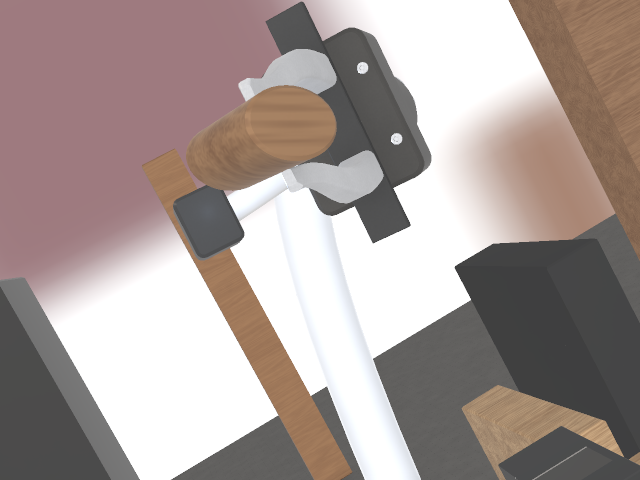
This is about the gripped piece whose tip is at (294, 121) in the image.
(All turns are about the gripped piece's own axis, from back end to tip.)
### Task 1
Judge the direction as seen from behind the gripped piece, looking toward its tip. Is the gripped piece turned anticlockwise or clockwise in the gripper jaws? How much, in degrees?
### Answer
anticlockwise, 19°
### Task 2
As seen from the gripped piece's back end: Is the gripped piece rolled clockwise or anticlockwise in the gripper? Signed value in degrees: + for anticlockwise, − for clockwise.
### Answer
+19
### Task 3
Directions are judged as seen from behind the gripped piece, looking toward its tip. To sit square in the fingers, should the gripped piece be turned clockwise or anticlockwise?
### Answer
clockwise
